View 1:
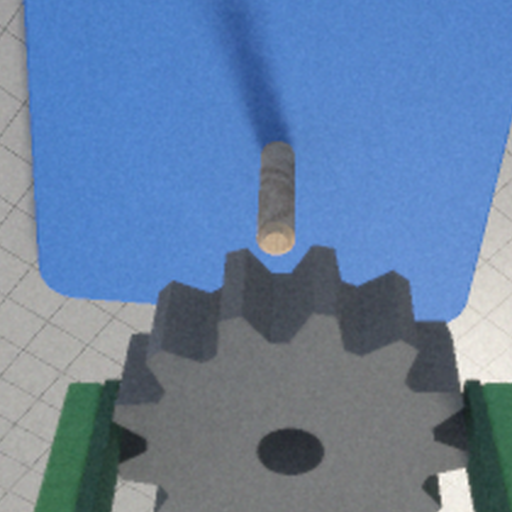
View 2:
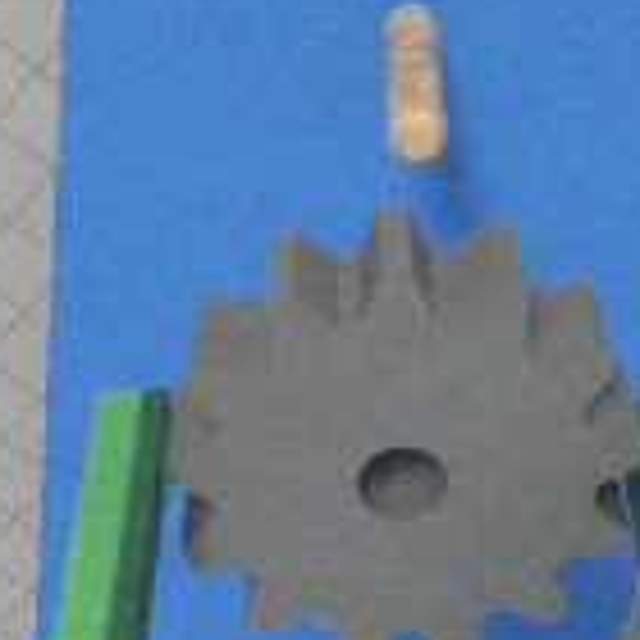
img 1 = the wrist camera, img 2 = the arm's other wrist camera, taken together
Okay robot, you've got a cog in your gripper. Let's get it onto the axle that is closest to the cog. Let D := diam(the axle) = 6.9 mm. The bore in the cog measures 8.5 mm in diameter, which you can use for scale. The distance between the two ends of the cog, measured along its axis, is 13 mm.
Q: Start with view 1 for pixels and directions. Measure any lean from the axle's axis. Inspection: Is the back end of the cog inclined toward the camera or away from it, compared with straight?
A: The back end is inclined 2° away from the camera.
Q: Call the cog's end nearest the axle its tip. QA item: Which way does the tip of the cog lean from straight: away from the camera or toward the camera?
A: The tip leans 2° toward the camera.
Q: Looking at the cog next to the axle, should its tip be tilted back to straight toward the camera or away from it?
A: Its tip should be tilted back away from the camera.
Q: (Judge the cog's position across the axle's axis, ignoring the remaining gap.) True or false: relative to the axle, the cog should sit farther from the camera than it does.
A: True
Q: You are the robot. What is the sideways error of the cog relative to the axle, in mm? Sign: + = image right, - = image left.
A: +3 mm
